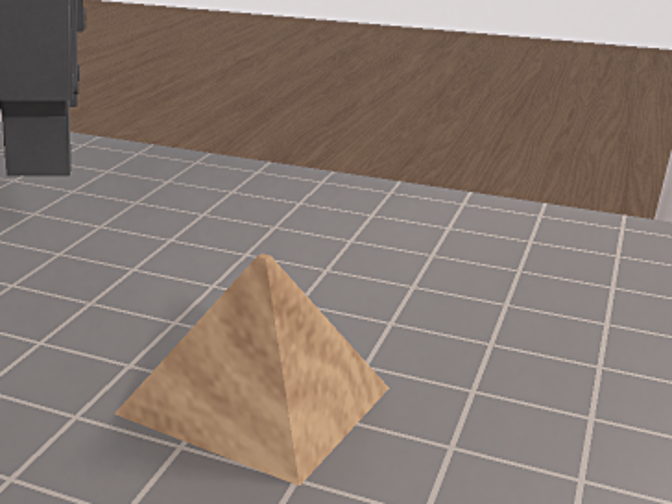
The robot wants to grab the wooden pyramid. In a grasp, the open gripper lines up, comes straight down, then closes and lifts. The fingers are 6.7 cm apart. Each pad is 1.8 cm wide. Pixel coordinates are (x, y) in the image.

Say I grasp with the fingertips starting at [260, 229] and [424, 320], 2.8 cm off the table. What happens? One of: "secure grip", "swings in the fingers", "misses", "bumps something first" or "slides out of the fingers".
misses
